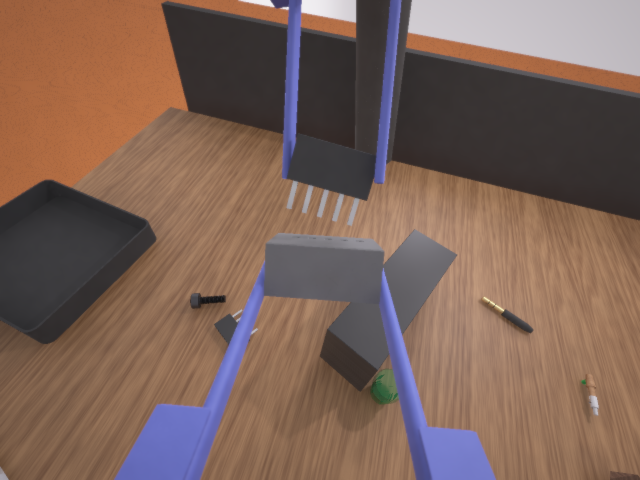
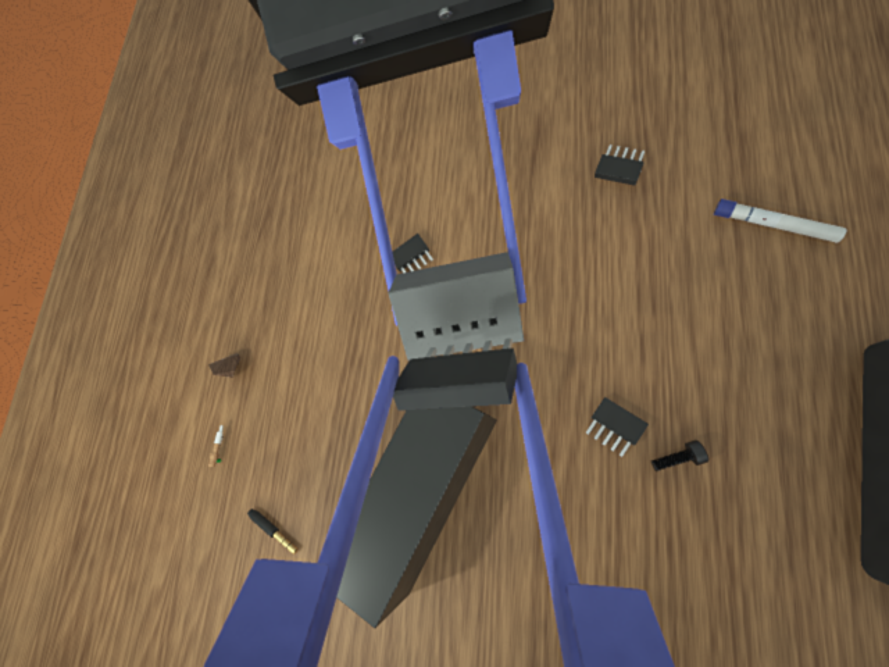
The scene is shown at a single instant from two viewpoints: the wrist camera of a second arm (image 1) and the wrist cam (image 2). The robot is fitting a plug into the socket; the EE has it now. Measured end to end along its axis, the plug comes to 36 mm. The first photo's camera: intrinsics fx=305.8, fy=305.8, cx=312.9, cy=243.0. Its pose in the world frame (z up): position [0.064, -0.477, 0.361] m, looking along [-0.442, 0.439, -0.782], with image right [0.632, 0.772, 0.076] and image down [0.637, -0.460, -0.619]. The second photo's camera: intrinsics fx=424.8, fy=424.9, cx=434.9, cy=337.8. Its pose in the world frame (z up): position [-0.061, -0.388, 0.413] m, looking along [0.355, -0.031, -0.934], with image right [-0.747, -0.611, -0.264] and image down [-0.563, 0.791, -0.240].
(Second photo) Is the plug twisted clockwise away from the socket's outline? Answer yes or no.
No

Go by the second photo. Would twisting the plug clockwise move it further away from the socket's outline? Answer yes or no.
No

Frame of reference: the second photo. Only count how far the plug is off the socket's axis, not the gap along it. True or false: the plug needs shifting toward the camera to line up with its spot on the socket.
True

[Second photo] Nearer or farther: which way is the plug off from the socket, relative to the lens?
Farther

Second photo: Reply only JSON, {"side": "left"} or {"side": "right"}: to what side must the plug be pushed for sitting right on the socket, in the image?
{"side": "left"}

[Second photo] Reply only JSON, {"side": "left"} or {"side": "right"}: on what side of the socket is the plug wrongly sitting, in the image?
{"side": "right"}

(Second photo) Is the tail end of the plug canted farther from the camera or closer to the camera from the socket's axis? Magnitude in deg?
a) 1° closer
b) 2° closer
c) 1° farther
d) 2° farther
d

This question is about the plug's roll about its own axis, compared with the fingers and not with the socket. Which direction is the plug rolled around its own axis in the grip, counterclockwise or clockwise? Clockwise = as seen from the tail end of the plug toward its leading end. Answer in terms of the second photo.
Counterclockwise
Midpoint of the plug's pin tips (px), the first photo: (319, 216)
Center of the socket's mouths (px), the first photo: (327, 239)
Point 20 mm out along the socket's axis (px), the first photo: (330, 199)
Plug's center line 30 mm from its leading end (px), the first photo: (335, 158)
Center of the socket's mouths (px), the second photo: (456, 328)
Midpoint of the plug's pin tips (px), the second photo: (470, 345)
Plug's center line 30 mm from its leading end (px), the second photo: (452, 387)
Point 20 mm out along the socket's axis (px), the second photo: (454, 350)
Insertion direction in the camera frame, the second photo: [0.07, -0.45, 0.89]
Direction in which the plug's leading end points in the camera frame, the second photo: [0.27, -0.47, 0.84]
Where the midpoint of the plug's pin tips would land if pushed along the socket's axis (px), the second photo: (469, 334)
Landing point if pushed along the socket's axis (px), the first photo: (317, 237)

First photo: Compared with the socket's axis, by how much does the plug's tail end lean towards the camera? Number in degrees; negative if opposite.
0
